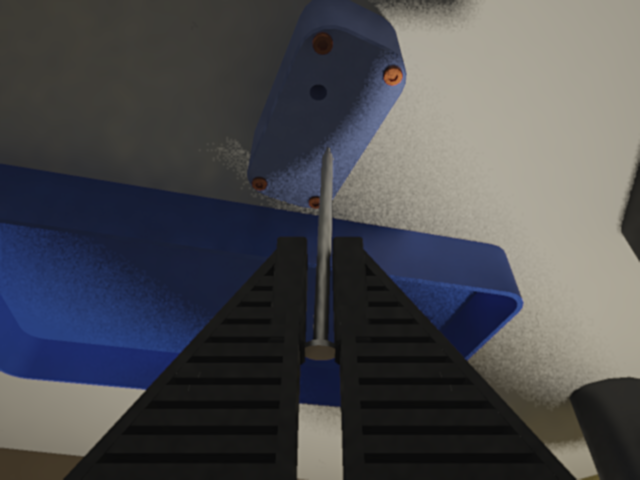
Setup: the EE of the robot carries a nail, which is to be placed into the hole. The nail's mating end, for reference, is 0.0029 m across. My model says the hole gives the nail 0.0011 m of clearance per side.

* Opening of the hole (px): [318, 92]
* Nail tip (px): [327, 146]
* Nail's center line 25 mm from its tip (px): [325, 221]
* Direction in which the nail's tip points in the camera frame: [0.04, -0.78, 0.62]
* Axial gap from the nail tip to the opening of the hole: 20.6 mm
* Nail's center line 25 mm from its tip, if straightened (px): [328, 217]
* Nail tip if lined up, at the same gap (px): [317, 135]
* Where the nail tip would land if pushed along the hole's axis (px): [327, 103]
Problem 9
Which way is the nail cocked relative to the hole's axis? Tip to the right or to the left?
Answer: Right
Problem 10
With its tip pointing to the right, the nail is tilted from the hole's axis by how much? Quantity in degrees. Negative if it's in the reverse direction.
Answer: 1.7
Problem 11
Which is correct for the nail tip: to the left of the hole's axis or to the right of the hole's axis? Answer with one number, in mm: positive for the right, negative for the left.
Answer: 2.6
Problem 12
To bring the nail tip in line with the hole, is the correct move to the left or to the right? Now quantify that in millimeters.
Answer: 2.6 mm left
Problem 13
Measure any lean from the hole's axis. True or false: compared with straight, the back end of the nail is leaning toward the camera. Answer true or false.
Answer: false
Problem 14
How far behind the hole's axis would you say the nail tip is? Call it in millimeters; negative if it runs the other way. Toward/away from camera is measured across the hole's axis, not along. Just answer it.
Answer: 3.3
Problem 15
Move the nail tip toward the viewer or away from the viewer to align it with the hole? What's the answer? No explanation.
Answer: Toward
